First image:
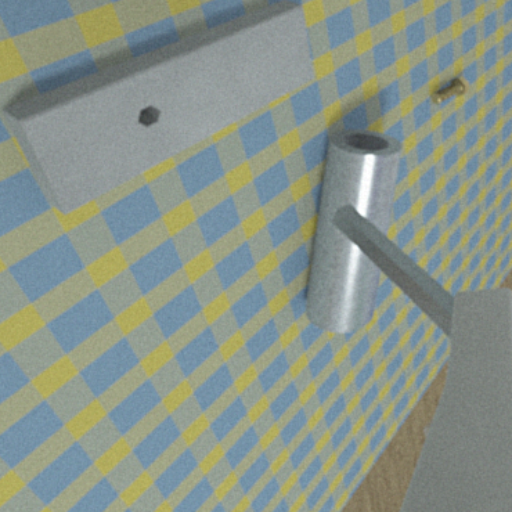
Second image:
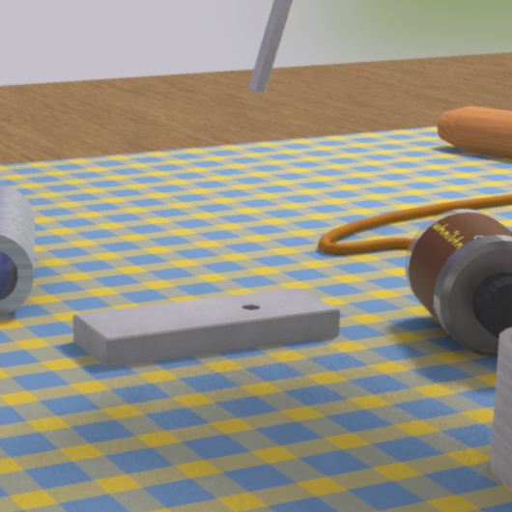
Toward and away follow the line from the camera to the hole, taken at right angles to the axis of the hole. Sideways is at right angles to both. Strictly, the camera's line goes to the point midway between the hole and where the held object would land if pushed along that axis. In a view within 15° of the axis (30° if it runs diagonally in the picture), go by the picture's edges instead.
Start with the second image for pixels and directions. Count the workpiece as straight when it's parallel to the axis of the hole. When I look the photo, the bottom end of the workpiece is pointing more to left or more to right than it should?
left

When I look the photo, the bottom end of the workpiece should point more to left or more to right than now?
right

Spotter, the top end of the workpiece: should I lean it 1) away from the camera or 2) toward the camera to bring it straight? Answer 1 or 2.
2

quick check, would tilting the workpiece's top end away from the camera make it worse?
yes
